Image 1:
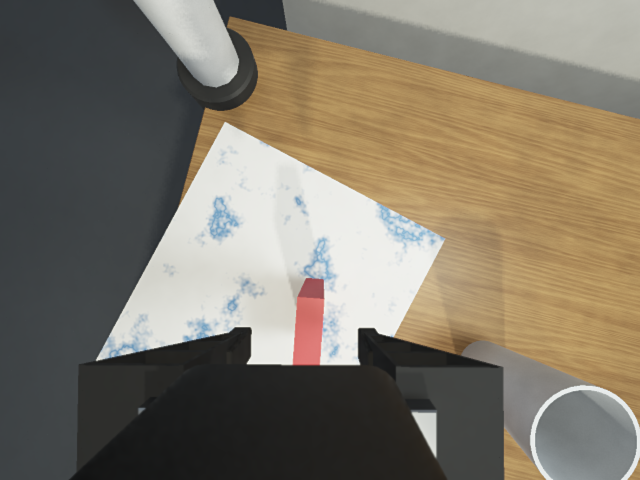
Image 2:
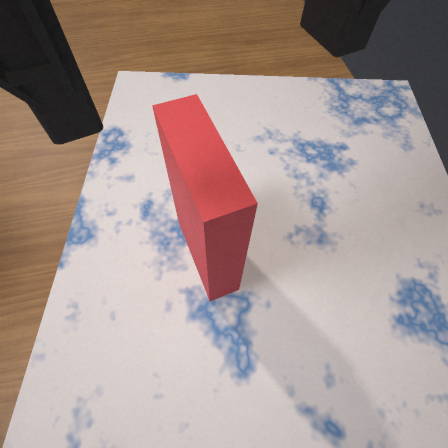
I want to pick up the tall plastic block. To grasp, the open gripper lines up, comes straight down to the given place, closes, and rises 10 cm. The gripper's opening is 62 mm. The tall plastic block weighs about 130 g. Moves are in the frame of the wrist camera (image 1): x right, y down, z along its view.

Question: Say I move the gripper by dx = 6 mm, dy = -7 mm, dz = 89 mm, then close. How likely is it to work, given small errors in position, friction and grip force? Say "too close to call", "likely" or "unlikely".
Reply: likely

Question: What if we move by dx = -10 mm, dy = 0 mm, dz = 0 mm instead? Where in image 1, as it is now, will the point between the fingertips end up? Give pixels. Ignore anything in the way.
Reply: (287, 342)

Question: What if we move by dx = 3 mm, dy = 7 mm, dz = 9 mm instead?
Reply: (310, 347)

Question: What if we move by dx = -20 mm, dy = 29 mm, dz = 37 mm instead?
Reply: (280, 360)

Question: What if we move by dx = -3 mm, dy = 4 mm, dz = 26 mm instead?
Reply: (301, 332)
